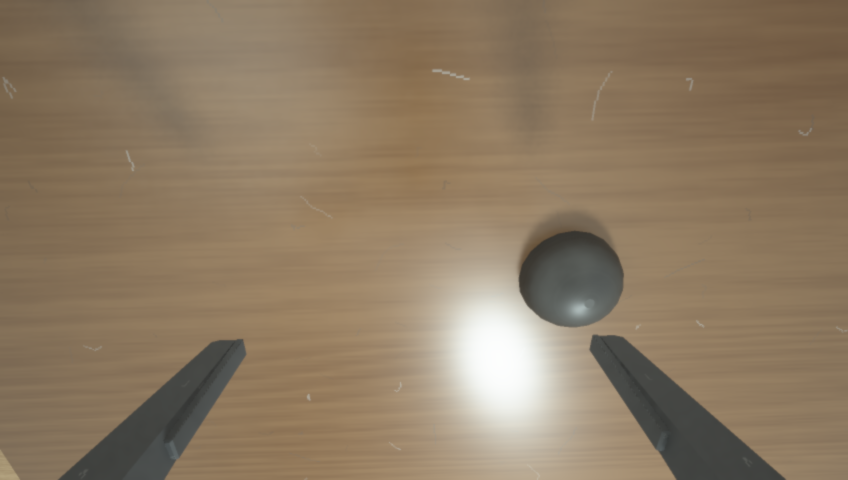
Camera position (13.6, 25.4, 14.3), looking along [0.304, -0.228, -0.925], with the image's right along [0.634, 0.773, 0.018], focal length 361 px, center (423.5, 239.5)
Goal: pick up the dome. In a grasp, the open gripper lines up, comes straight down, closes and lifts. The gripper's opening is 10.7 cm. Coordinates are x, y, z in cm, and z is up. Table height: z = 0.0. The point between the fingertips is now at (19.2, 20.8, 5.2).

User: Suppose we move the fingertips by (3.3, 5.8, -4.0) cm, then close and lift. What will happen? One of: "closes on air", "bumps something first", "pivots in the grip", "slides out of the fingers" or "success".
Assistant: slides out of the fingers
